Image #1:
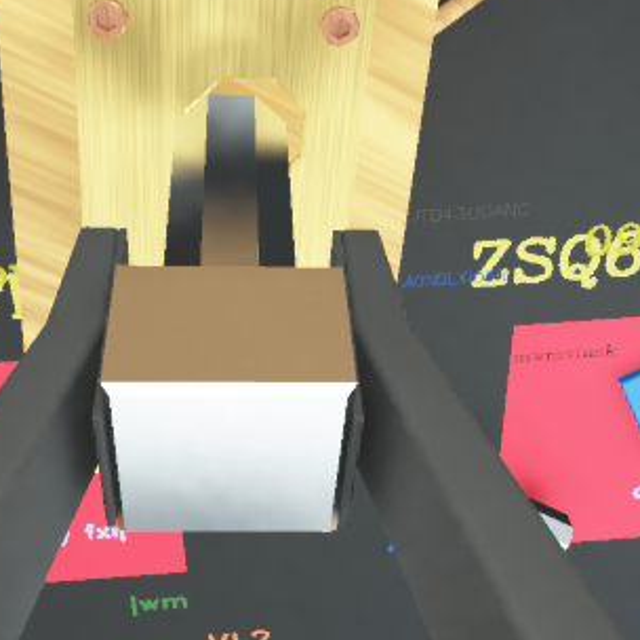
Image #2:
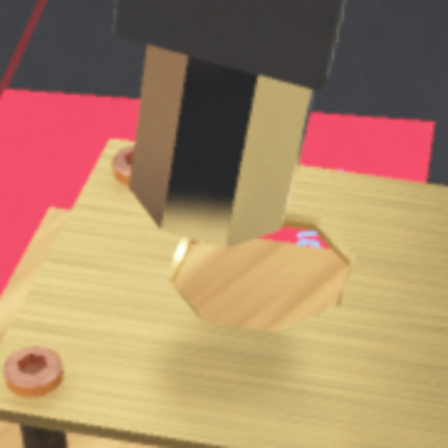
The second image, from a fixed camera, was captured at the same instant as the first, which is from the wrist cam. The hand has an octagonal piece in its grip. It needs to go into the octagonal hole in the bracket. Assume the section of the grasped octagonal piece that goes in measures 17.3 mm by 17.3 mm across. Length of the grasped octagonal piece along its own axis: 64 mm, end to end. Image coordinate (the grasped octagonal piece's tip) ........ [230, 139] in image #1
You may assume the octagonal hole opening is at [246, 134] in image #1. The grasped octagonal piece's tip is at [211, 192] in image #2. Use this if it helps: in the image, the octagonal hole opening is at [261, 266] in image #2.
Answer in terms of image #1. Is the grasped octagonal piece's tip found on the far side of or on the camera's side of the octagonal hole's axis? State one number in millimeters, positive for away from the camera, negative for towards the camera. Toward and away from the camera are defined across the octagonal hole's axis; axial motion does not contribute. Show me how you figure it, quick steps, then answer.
Image #1: tip at [230, 139], octagonal hole at [246, 134]
Image #2: tip at [211, 192], octagonal hole at [261, 266]
Let g be the gap along the axis, d the offset away from image #1's camera, and s the offset to the right in image #1
s ≈ -2.6 mm
In image #1 it looks 0.5 mm out along the axis: 0.39 g + 0.92 d + 0.02 s = 0.5
In image #2 it looks 8.4 mm out along the axis: 0.76 g - 0.09 d + 0.65 s = 8.4
Solving: g = 12.7 mm, d = -4.8 mm
Final answer: -4.8

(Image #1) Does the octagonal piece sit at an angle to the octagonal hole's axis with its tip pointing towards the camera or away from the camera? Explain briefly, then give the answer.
If it were straight, the octagonal piece would be seen about 23° from end-on
It's seen about 34° from end-on
Its rear end leans 34 - 23 = 11° away from the camera, so its tip points towards the camera
Final answer: towards

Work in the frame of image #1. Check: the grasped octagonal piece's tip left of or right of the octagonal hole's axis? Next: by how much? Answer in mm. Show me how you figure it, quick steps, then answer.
Tip at [230, 139], octagonal hole at [246, 134]
Gap along the axis ≈ 12.8 mm
Pushed straight in, it lands at [228, 109]
Its miss has a component of 15.3 px left
Scale that way ≈ 5.84 px/mm
Offset = 15.3 / 5.84 = 2.6 mm
Final answer: 2.6 mm left
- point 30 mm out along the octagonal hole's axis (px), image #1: [256, 216]
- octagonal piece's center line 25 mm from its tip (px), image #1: [229, 241]
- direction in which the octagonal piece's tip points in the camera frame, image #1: [-0.01, -0.67, 0.74]
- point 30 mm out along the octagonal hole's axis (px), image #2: [253, 50]
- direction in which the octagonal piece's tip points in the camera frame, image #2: [-0.19, 0.68, 0.71]
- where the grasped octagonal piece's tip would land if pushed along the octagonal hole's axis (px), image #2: [216, 279]

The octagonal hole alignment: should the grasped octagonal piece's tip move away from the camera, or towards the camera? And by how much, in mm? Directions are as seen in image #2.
1.8 mm away

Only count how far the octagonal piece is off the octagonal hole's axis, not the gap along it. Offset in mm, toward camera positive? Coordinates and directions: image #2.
1.8 mm
